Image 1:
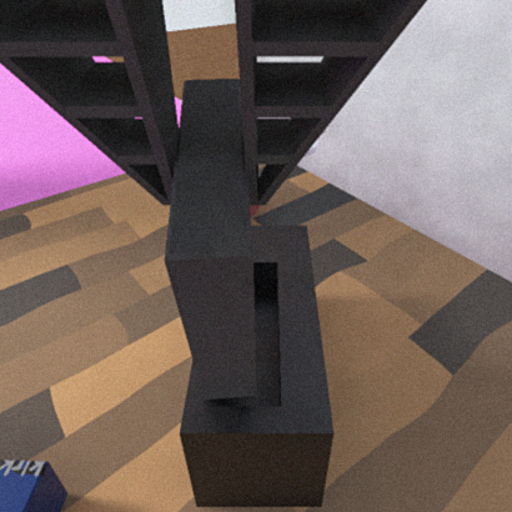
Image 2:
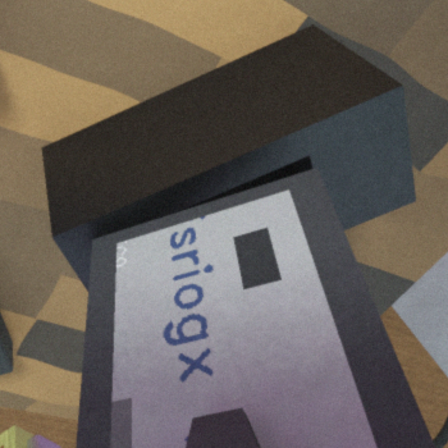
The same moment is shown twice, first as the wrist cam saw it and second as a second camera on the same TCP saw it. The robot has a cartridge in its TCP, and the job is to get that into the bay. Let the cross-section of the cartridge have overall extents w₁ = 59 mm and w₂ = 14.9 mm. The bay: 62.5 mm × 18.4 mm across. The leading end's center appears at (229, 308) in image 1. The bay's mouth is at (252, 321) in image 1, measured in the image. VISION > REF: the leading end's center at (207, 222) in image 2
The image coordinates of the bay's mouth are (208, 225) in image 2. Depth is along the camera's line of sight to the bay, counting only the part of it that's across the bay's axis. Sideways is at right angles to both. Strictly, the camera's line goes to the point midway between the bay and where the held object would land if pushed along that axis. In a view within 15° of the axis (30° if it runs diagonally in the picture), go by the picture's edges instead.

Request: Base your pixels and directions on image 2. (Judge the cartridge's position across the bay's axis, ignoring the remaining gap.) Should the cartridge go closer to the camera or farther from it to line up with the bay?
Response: Farther
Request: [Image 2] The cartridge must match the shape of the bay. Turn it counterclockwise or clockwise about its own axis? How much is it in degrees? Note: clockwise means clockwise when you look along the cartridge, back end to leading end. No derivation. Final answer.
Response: Clockwise, 5°
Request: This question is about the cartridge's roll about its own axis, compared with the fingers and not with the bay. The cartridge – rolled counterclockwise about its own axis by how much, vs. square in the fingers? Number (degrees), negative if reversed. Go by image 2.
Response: 5
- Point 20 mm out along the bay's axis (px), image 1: (251, 278)
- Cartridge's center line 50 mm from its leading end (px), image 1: (217, 202)
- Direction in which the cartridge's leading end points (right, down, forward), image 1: [-0.01, 0.67, 0.74]
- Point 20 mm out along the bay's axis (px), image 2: (234, 278)
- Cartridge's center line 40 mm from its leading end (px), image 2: (229, 369)
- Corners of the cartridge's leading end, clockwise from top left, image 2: (97, 238), (313, 169), (327, 206), (118, 267)
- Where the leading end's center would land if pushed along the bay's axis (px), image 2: (199, 207)
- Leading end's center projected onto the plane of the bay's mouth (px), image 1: (230, 322)
